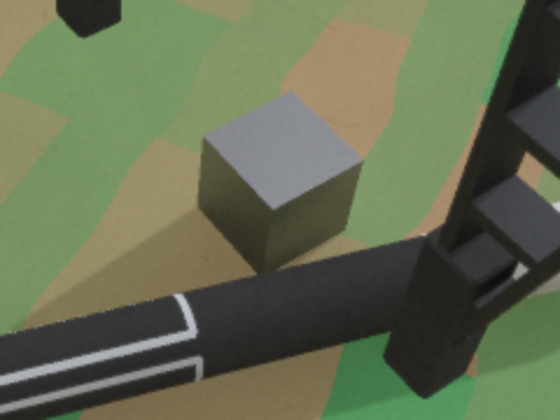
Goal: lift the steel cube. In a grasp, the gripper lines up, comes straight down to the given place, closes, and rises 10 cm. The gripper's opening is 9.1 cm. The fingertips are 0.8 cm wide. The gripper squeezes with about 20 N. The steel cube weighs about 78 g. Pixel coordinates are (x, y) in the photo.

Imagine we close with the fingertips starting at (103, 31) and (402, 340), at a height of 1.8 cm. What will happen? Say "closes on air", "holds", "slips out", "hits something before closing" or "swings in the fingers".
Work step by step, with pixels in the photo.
Way in: clear.
The fingers overlap it by 0.3 cm from their tips.
Width at the pads: 2.1 cm
Once gripped, the pads press on it head-on.
Weight: about 78 g
Center of mass: (276, 184), 0.9 cm horizontally from the middle of where it's gripped
The pads can hold that.
Answer: holds
